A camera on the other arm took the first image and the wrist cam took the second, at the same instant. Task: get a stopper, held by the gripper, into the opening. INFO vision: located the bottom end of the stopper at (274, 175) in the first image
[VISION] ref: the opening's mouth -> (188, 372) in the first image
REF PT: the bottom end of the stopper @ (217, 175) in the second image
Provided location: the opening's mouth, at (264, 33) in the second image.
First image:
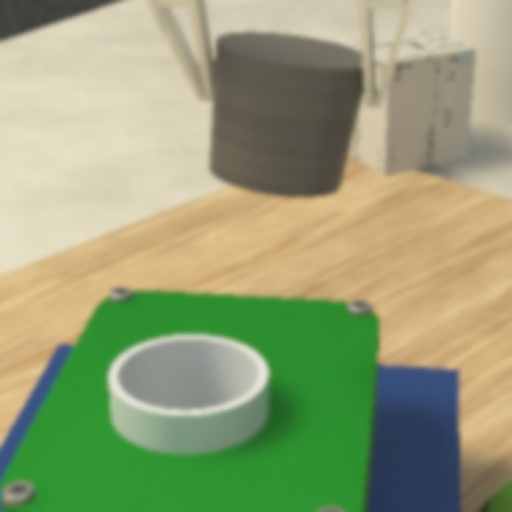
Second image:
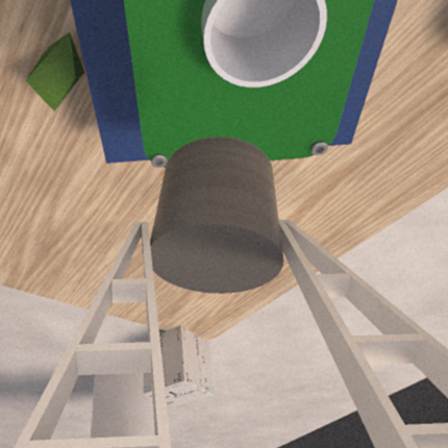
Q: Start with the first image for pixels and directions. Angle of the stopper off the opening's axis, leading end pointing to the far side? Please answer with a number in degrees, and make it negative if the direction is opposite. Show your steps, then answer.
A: Leading end at (274, 175)
20 mm back along its center line: (288, 82)
If it were straight, that would be at (275, 83)
The difference has a component of 2.0 px to the far side
At about 1.46 px/mm, that's 2.0 / 1.46 = 1.4 mm
Its tail end leans asin(1.4 / 20) = 4° that way, so its leading end points to the near side
Final answer: -4

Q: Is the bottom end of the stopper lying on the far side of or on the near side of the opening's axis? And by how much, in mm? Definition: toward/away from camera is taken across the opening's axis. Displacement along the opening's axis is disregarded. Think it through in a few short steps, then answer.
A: The first image: leading end at (274, 175), opening at (188, 372)
The second image: leading end at (217, 175), opening at (264, 33)
Let g be the gap along the axis, d the offset away from the first image's camera, and s the offset to the right in the first image
s ≈ 19.1 mm
In the first image it looks 40.9 mm out along the axis: 0.87 g + 0.5 d - 0.02 s = 40.9
In the second image it looks 27.7 mm out along the axis: 0.51 g + 0.84 d - 0.18 s = 27.7
Solving: g = 40.2 mm, d = 12.7 mm
Final answer: 12.7 mm to the far side

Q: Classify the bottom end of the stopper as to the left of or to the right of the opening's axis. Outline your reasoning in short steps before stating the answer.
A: Leading end at (274, 175), opening at (188, 372)
Gap along the axis ≈ 40.4 mm
Pushed straight in, it lands at (274, 343)
Its miss has a component of 86.3 px right
Scale that way ≈ 4.51 px/mm
Offset = 86.3 / 4.51 = 19.1 mm
Final answer: right
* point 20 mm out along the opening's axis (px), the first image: (185, 290)
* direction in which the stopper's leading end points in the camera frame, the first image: [-0.12, 0.91, 0.40]
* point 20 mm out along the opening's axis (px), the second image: (276, 73)
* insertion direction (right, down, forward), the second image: [-0.01, -0.80, 0.60]
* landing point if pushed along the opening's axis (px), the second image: (205, 86)

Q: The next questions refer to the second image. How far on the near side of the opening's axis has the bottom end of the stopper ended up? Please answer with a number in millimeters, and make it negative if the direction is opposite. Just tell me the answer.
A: -11.1

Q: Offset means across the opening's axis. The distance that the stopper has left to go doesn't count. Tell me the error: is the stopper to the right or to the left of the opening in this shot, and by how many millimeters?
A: To the left, 20.1 millimeters

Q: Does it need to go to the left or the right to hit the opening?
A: right
